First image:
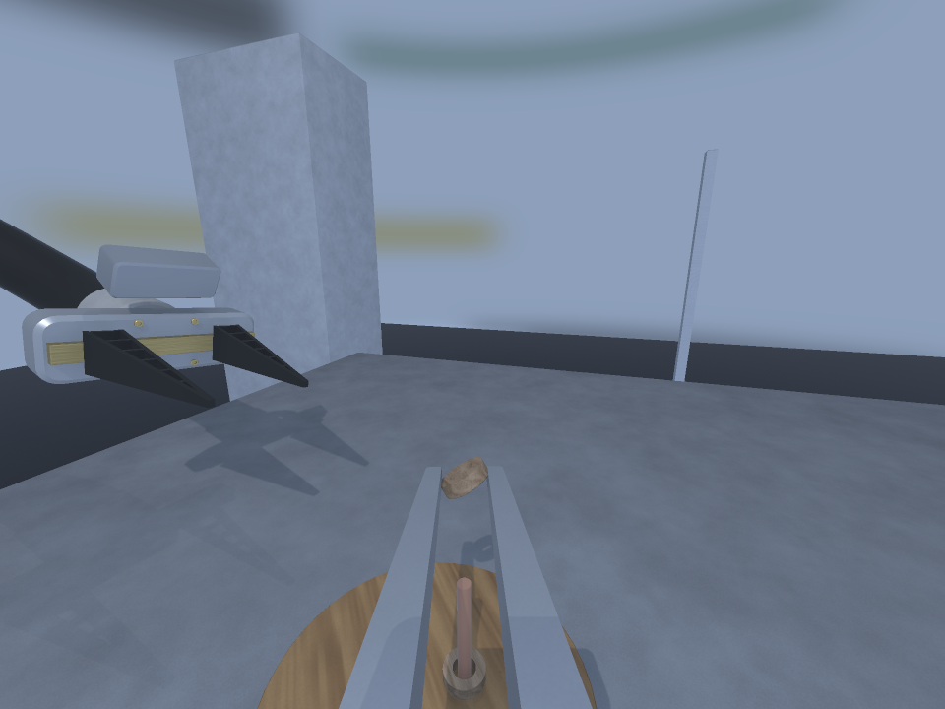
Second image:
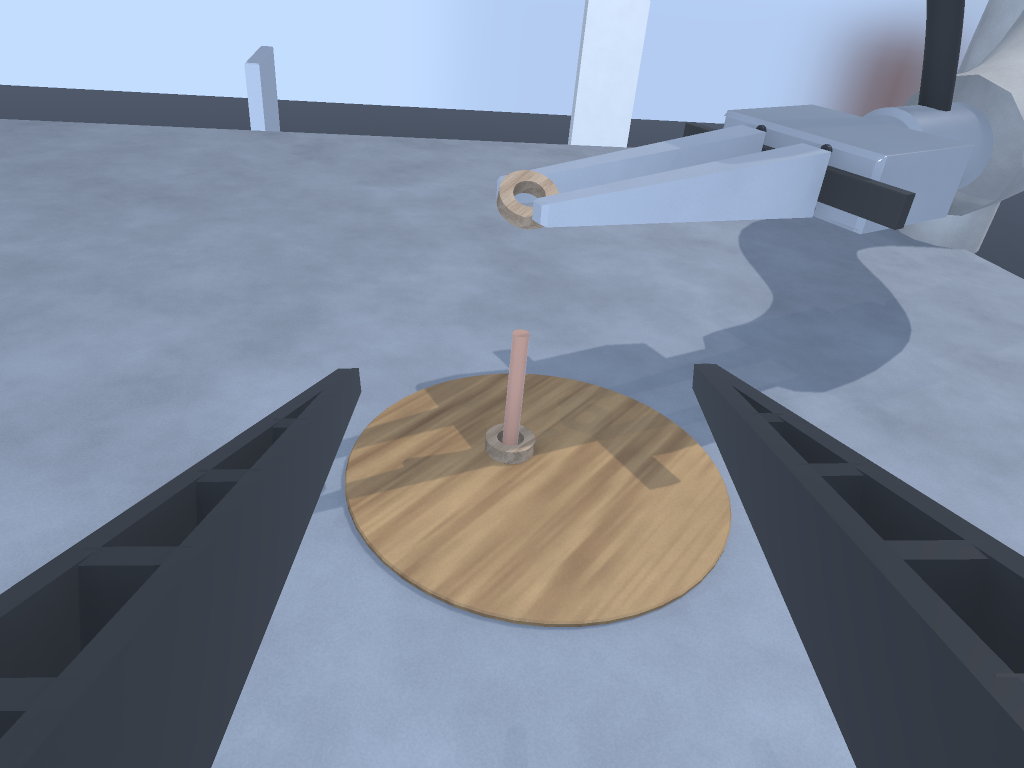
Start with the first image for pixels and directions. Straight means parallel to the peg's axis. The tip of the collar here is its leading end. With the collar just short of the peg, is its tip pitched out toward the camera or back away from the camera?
Out toward the camera
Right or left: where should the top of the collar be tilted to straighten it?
right
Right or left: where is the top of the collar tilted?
left
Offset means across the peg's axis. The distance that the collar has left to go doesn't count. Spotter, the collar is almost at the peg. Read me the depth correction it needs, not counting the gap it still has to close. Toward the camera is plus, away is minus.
+2.0 mm
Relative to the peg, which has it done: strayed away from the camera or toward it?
away
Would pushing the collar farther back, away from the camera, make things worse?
Yes
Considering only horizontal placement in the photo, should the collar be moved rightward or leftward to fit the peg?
It should be moved leftward.
